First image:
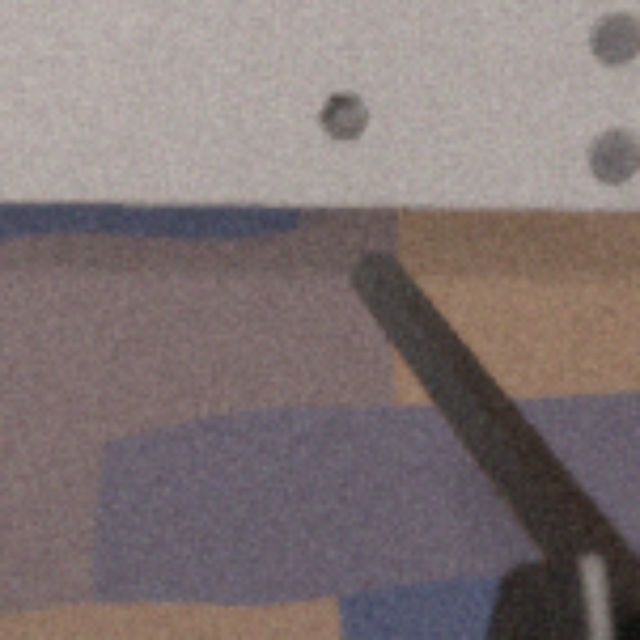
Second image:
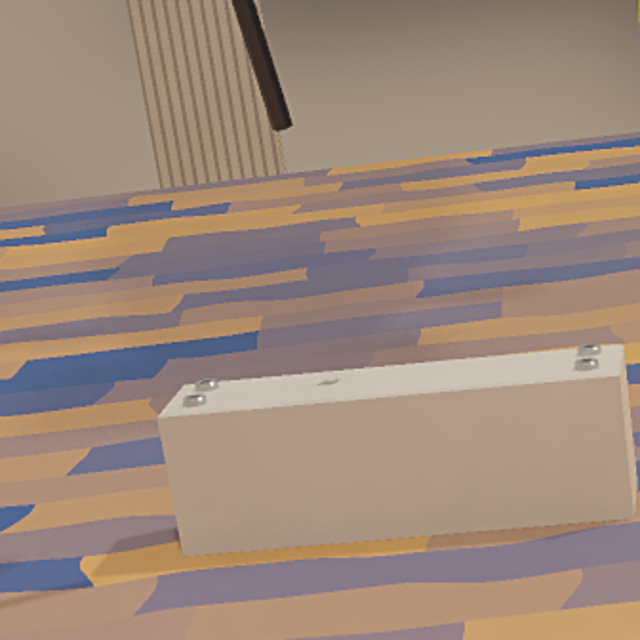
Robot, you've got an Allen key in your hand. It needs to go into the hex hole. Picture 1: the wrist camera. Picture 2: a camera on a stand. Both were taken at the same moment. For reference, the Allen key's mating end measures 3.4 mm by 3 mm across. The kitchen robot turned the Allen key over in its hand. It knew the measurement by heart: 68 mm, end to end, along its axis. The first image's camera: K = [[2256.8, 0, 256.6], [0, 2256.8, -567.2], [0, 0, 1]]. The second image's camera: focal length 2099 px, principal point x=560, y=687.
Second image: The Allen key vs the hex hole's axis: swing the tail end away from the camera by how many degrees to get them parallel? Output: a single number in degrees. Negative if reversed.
4
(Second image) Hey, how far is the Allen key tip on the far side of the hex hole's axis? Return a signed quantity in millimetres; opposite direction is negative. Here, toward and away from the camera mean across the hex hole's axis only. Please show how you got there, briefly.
The second image: tip at x=283, y=128, hex hole at x=326, y=381
The first image: tip at x=376, y=276, hex hole at x=346, y=118
Let g be the gap along the axis, d the offset away from the second image's camera, and s the offset to the right in the second image
s ≈ -0.6 mm
In the second image it looks 40.3 mm out along the axis: 0.97 g + 0.24 d = 40.3
In the first image it looks 9.4 mm out along the axis: 0.28 g + 0.96 d + 0.05 s = 9.4
Solving: g = 42.2 mm, d = -2.5 mm
Answer: -2.5
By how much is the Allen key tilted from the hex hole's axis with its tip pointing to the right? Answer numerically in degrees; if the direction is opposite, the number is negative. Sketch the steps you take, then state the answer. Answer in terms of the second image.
Tip at x=283, y=128
10 mm back along its center line: x=263, y=66
If it were straight, that would be at x=272, y=63
The difference has a component of 9.7 px to the left
At about 6.38 px/mm, that's 9.7 / 6.38 = 1.5 mm
Its tail end leans asin(1.5 / 10) = 9° that way, so its tip points to the right
Answer: 9
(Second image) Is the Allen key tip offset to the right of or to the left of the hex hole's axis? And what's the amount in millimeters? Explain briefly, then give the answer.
Tip at x=283, y=128, hex hole at x=326, y=381
Gap along the axis ≈ 42.2 mm
Pushed straight in, it lands at x=323, y=385
Its miss has a component of 3.7 px to the left
Scale that way ≈ 5.98 px/mm
Offset = 3.7 / 5.98 = 0.6 mm
Answer: left, 0.6 mm
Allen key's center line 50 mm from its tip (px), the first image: x=614, y=592
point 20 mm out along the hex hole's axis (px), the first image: x=357, y=199
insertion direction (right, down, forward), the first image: [0.00, 0.02, 1.00]
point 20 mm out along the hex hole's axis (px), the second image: x=308, y=263
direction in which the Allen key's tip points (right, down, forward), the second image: [0.25, 0.85, 0.47]
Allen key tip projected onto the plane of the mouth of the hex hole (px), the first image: x=348, y=88
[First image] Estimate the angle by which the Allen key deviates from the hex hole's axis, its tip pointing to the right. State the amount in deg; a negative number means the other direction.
-9
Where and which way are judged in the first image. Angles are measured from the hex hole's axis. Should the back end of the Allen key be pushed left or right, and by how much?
Left, 9°
